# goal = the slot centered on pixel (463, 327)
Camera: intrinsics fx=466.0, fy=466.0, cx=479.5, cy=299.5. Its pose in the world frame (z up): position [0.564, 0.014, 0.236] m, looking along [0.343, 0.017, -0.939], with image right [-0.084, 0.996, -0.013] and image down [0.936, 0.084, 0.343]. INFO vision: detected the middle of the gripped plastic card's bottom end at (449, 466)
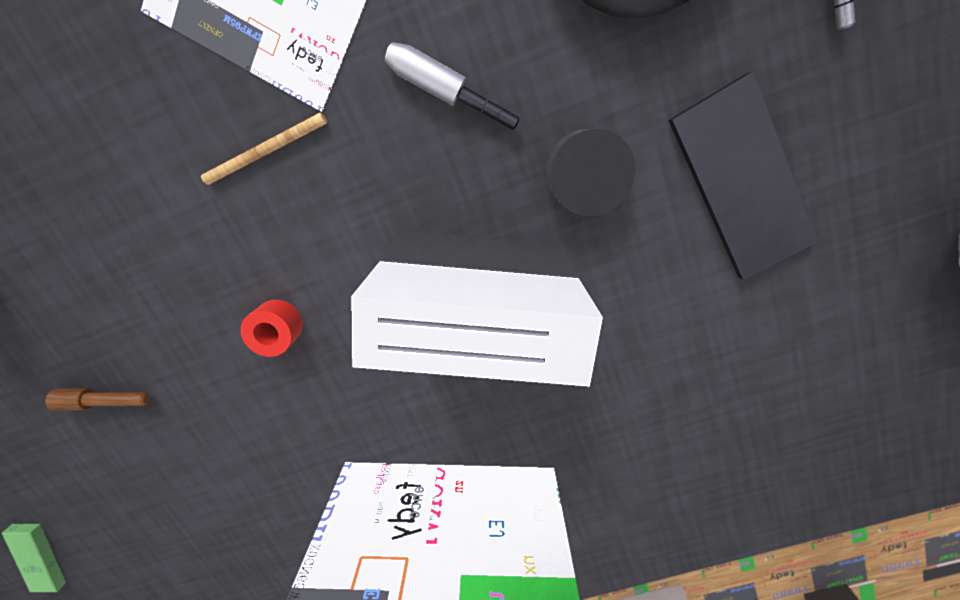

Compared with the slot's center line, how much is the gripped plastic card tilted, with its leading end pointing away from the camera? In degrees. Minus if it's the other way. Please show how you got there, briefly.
If it were straight, the gripped plastic card would be seen about 40° from end-on
It's seen about 40° from end-on
Its tail end leans 40 - 40 = 0°
Final answer: 0

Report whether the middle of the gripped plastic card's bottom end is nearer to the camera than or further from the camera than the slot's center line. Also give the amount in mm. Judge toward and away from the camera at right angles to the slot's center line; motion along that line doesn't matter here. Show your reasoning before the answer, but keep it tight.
Leading end at (449, 466), slot at (463, 327)
Gap along the axis ≈ 37.9 mm
Pushed straight in, it lands at (457, 389)
Its miss has a component of 62.2 px further from the camera
Scale that way ≈ 2.73 px/mm
Offset = 62.2 / 2.73 = 22.8 mm
Final answer: Further, 22.8 mm

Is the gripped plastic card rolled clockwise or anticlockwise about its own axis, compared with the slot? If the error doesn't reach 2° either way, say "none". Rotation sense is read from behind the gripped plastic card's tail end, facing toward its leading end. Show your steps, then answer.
Across its leading end, its midline runs from (350, 463) to (548, 468)
Matched to the slot, that would run from (350, 458) to (547, 474)
So it's rolled about 4° anticlockwise
Final answer: Anticlockwise

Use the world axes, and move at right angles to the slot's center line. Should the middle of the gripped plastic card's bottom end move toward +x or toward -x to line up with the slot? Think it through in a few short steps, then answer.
Move to the right ≈ -0.4 mm, along [0.03, 1.00, 0.00]
Move further from the camera ≈ -22.8 mm, along [1.00, -0.03, 0.00]
x: -0.4 × 0.03 + -22.8 × 1.0 = -22.8 mm
Final answer: -x

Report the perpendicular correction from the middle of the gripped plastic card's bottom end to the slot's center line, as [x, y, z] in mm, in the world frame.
[-22.8, 0.3, 0.0]

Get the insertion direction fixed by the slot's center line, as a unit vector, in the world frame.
[0.00, 0.00, -1.00]

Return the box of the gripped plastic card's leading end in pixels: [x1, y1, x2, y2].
[350, 462, 548, 470]

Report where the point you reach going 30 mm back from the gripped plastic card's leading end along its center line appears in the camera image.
(437, 568)

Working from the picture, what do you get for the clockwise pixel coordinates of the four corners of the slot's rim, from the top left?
(379, 318), (547, 332), (546, 337), (379, 323)

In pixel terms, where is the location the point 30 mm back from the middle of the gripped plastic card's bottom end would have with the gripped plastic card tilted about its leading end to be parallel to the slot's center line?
(438, 568)
